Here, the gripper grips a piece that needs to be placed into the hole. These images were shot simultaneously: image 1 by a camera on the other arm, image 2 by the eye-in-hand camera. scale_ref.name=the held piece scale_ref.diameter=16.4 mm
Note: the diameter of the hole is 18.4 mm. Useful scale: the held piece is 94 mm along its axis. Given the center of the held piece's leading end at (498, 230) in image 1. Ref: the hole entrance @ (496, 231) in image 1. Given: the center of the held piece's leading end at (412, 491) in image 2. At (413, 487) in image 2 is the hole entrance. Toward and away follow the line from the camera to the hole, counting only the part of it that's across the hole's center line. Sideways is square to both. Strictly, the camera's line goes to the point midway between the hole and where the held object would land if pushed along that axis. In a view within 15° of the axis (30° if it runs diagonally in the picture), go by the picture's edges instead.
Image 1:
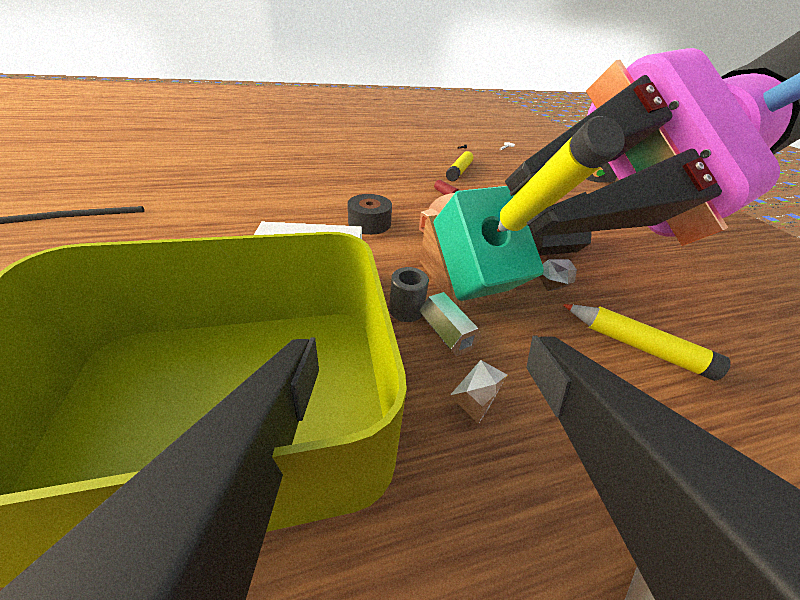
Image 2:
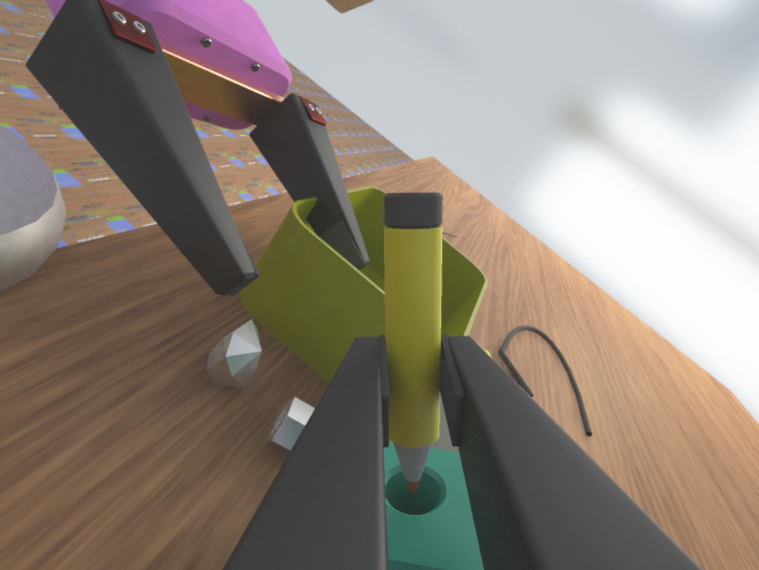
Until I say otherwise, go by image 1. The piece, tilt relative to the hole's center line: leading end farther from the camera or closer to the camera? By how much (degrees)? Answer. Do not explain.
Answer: 10° farther
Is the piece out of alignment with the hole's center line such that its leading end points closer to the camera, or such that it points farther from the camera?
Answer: Farther
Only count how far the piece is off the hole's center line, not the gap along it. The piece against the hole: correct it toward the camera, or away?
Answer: toward the camera
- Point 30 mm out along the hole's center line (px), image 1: (525, 207)
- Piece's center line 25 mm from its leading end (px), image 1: (516, 214)
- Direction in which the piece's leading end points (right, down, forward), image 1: [-0.12, 0.17, 0.98]
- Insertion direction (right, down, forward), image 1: [-0.26, 0.24, 0.93]
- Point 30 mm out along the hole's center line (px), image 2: (415, 411)
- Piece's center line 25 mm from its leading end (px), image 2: (412, 420)
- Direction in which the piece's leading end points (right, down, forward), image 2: [0.01, 0.98, 0.21]
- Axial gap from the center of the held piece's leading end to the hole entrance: 0.3 mm
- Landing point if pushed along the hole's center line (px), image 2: (412, 492)
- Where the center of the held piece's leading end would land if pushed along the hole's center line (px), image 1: (498, 230)
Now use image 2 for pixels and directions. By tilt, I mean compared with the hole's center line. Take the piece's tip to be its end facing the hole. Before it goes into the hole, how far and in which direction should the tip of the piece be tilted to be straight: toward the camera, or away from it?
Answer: 10° away from the camera
